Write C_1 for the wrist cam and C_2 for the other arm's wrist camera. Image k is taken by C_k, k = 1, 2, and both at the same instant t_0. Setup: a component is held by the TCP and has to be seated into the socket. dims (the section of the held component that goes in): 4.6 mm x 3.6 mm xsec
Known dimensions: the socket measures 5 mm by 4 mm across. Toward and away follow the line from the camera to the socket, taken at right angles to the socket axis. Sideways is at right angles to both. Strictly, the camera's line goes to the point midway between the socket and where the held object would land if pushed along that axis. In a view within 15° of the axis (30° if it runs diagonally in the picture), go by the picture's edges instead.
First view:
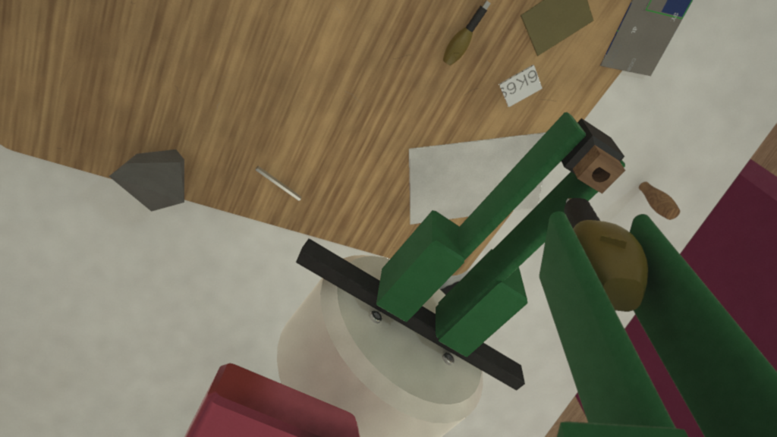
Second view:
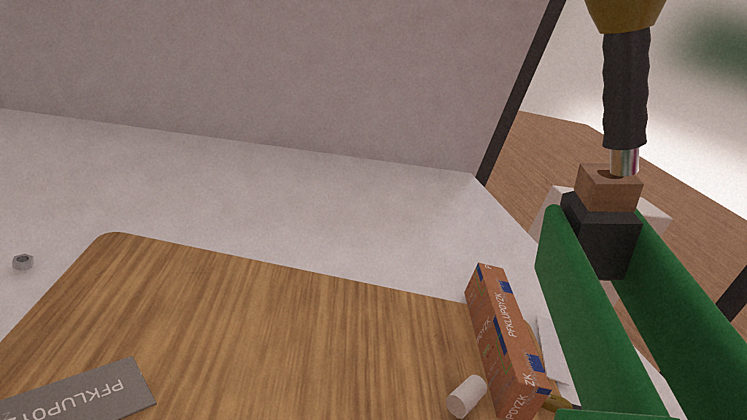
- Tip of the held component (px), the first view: (574, 203)
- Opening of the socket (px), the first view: (601, 174)
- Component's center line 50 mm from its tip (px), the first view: (617, 286)
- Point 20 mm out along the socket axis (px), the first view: (623, 211)
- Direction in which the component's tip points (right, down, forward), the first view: [0.19, -0.34, 0.92]
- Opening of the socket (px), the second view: (610, 173)
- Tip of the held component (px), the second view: (623, 171)
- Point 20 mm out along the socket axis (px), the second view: (639, 71)
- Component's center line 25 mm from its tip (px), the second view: (626, 21)
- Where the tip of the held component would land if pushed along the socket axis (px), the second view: (616, 196)
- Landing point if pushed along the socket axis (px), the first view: (570, 194)
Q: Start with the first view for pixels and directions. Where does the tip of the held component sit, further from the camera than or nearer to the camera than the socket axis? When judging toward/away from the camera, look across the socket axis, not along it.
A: Further
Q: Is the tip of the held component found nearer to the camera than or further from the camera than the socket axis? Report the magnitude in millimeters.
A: Further, 1.7 mm
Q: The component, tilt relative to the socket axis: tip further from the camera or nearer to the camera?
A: Further
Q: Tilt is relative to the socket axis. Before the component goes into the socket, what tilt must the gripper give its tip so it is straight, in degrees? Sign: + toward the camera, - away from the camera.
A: +13°
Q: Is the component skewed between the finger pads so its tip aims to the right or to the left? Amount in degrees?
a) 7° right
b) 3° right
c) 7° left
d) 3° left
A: a
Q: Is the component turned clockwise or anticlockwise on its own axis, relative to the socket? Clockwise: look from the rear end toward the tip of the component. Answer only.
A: Anticlockwise
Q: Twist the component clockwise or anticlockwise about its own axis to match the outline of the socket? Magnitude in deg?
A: Clockwise, 31°
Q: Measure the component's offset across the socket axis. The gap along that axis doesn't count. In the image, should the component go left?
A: No
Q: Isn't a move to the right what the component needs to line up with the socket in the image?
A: Yes
